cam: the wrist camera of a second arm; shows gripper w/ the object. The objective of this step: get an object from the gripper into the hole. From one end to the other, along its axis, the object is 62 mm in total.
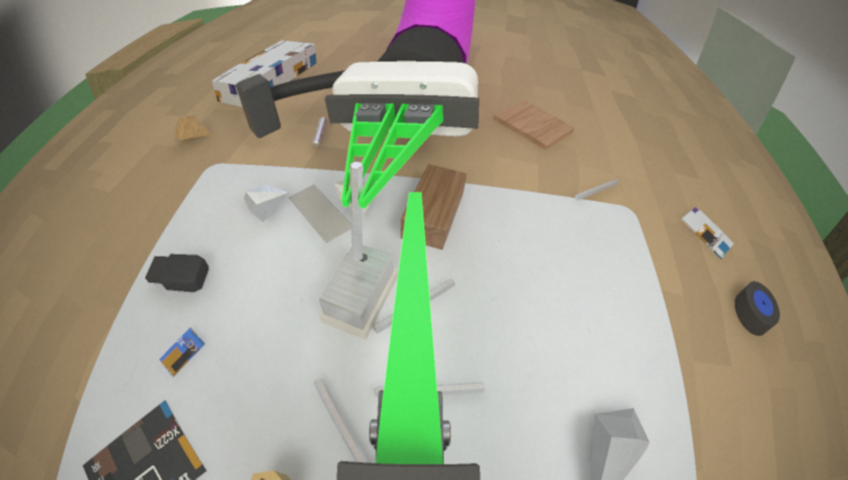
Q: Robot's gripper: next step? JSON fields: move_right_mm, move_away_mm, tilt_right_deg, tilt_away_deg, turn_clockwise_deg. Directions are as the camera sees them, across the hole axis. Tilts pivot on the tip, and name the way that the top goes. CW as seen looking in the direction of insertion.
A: {"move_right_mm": 3.1, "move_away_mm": 7.7, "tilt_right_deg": -5, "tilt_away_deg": -8, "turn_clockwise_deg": 13}
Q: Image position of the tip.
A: [357, 257]
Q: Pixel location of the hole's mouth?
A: [362, 257]
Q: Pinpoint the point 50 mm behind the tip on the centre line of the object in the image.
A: [356, 185]
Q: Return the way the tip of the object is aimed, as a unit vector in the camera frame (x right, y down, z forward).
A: [-0.10, 0.75, 0.65]
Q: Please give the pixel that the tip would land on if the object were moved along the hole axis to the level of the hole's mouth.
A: [358, 268]
